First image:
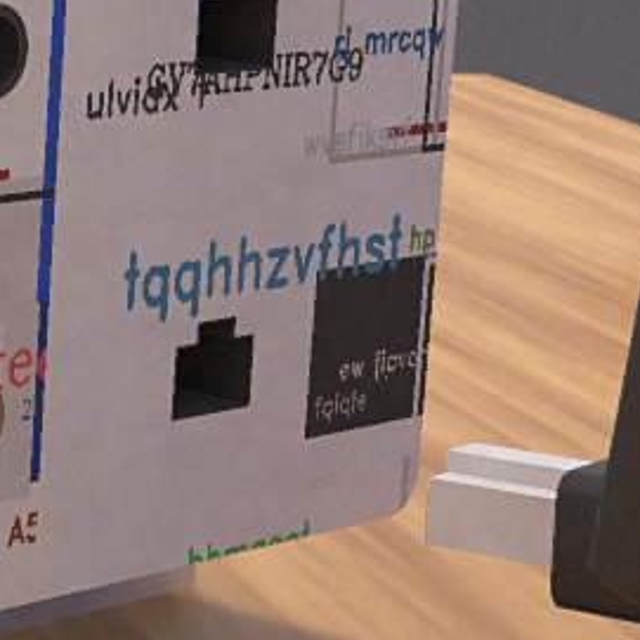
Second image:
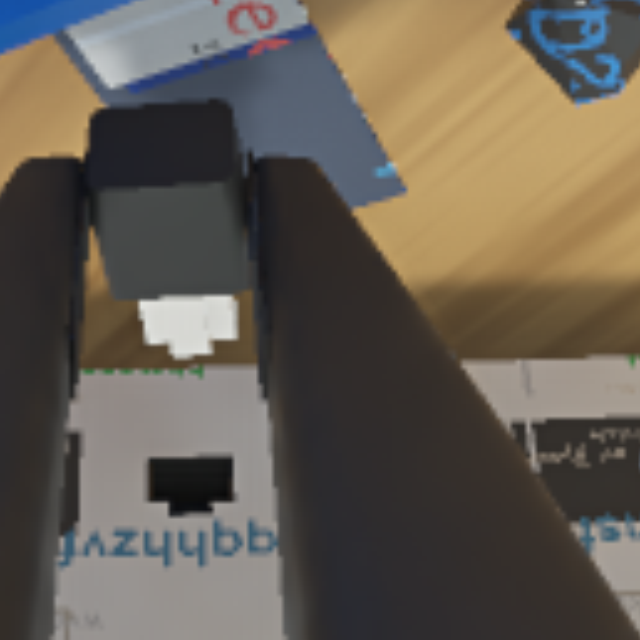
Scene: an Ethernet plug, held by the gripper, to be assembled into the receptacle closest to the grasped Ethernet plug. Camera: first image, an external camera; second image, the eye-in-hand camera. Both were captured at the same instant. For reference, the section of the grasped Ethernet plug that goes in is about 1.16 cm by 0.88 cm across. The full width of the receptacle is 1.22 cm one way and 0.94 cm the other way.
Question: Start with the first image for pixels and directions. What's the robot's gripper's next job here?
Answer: Tilt the Ethernet plug's back end 3° down in the image and 4° towards the camera, pivoting on its tip. Move the Ethernet plug 7 mm up in the image and 1 mm towards the camera. Then slide it straight in.
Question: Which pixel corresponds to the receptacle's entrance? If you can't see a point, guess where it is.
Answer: (213, 377)
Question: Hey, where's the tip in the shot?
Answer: (456, 501)
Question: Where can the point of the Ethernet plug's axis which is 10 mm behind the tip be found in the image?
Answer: (548, 517)
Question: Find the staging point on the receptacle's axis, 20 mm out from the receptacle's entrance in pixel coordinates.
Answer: (370, 411)
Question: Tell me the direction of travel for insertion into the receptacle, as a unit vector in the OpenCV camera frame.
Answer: [-0.68, -0.19, 0.70]
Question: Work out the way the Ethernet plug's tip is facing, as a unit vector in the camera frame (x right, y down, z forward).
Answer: [-0.74, -0.15, 0.65]
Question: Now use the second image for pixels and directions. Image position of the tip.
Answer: (191, 321)
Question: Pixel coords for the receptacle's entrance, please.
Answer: (190, 479)
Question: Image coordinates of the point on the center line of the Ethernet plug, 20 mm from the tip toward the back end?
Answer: (175, 233)
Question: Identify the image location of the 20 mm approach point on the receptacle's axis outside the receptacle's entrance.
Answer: (188, 409)
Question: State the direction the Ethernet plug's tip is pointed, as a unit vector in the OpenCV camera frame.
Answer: [0.11, 0.62, 0.77]
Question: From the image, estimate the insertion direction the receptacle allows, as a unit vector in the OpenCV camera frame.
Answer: [0.03, 0.65, 0.76]
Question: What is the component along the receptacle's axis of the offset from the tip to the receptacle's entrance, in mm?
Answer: 31
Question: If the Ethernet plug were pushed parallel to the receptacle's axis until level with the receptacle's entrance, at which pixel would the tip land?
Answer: (194, 440)
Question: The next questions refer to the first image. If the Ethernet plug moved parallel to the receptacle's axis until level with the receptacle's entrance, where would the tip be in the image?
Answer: (204, 441)
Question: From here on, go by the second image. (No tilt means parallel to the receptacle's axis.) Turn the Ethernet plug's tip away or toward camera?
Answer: toward
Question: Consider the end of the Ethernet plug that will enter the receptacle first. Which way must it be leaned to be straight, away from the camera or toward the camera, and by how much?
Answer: Toward the camera, 2°
